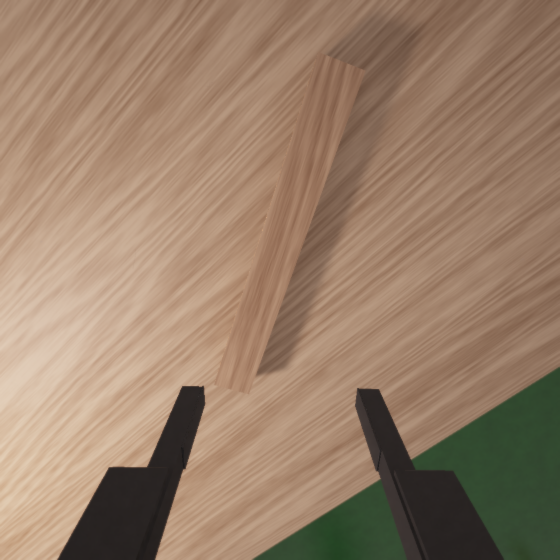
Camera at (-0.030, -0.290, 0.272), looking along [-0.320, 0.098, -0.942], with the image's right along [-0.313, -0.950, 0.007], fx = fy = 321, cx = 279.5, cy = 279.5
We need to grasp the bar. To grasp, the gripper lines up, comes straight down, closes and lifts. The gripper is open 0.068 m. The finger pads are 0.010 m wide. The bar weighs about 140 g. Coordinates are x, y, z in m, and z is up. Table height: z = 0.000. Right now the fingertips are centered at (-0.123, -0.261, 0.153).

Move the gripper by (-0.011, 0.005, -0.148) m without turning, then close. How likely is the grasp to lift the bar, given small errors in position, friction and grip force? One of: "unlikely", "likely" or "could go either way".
could go either way
